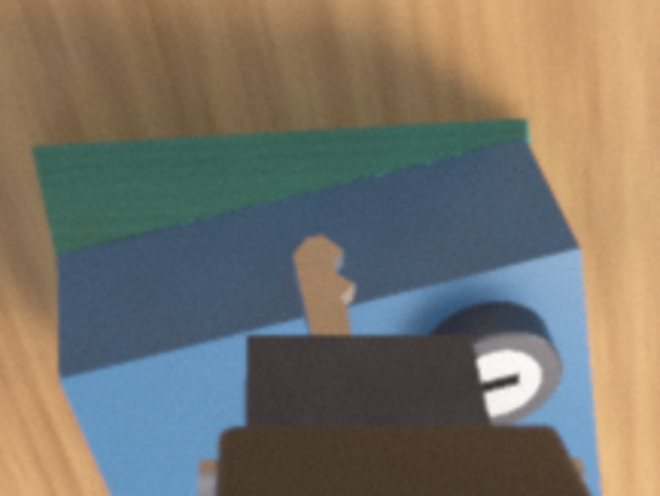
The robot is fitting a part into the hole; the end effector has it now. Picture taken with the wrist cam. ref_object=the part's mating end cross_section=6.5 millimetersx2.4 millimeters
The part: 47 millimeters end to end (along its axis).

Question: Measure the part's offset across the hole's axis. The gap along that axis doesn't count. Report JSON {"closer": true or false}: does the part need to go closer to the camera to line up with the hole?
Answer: {"closer": false}
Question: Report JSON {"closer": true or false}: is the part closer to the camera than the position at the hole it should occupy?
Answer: {"closer": true}
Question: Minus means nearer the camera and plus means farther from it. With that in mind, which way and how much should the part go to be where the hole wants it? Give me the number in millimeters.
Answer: +35.1 mm
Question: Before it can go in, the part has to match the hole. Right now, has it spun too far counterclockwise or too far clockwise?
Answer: clockwise
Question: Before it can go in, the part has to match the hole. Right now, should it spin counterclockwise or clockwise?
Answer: counterclockwise
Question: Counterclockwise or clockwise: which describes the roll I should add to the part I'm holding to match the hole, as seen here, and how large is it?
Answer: Counterclockwise, 12.2°.
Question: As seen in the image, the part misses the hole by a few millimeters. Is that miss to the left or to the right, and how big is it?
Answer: To the left, 17.2 mm
